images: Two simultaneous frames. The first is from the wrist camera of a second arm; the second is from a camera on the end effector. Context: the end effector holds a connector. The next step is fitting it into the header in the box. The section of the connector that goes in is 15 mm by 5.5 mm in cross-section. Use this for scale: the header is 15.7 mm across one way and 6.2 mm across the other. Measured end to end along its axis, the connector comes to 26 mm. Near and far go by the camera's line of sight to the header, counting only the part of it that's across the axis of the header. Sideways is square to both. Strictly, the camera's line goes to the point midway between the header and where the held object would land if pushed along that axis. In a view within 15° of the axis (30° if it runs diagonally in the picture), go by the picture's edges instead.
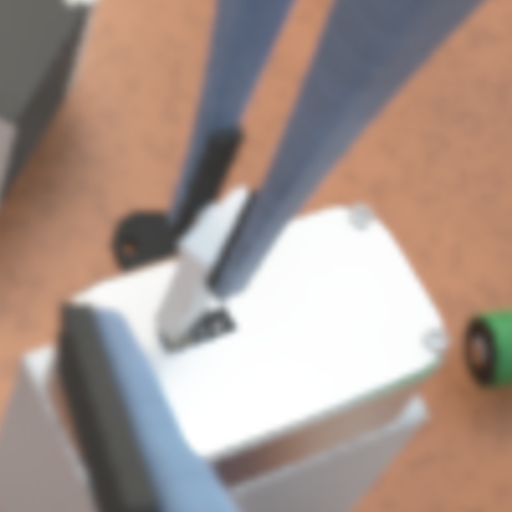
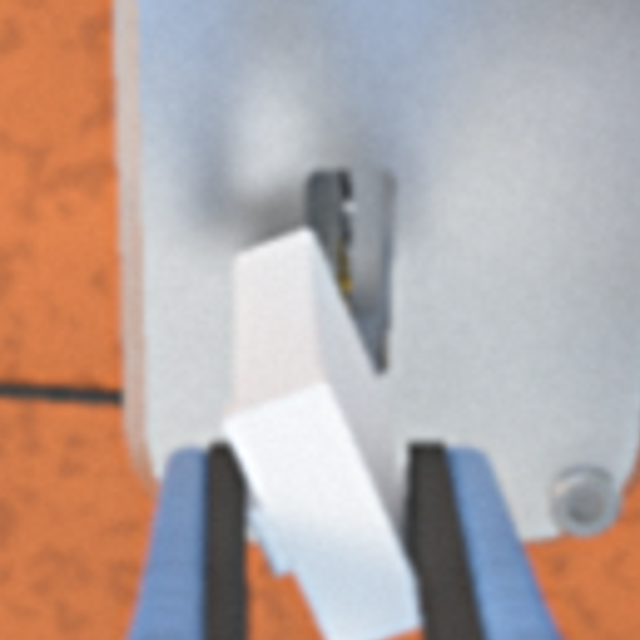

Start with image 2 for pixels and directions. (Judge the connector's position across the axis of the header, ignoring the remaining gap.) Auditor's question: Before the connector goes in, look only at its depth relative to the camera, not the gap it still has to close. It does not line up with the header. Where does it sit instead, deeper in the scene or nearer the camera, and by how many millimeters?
Deeper in the scene, 1.9 mm
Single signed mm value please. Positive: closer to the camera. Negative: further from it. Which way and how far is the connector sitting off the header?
-1.9
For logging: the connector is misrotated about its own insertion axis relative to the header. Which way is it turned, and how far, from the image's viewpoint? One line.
counterclockwise 23 degrees
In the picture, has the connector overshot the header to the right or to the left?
It has overshot to the left.
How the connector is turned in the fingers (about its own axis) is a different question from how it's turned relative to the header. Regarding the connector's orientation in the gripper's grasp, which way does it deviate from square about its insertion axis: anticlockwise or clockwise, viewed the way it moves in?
Anticlockwise
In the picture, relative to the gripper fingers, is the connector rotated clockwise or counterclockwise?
It's rotated counterclockwise.
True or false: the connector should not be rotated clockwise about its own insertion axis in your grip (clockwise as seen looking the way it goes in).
False
